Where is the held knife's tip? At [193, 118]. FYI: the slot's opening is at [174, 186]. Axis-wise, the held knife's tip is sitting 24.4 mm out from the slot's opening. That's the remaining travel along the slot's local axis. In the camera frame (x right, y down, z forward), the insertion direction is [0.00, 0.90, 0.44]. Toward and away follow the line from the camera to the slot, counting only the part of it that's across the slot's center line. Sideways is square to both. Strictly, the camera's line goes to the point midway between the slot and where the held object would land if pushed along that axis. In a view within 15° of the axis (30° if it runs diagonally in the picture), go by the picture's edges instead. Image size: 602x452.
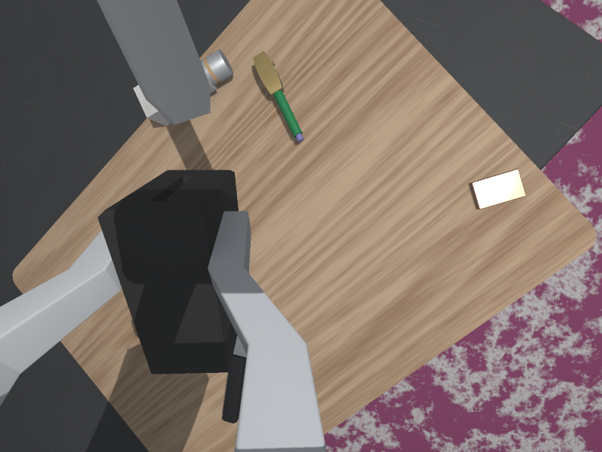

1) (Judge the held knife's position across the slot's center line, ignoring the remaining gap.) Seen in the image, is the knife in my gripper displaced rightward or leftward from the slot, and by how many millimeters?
Rightward, 10 mm
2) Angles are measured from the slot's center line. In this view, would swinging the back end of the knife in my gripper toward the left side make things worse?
Yes
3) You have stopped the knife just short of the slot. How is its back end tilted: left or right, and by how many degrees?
Left, 15°
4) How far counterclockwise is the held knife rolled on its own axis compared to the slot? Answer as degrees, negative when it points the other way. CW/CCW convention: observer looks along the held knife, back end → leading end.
-24
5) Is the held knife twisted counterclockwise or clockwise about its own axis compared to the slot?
Clockwise
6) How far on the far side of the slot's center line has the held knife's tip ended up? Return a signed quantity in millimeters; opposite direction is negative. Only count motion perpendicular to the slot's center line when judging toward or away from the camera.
-10
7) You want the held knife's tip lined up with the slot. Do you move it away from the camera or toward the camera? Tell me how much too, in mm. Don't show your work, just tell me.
Away, 10 mm
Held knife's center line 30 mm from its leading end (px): [144, 5]
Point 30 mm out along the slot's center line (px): [156, 98]
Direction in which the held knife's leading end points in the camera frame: [0.28, 0.86, 0.44]
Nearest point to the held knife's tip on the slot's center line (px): [160, 117]
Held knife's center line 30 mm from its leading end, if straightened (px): [175, 1]
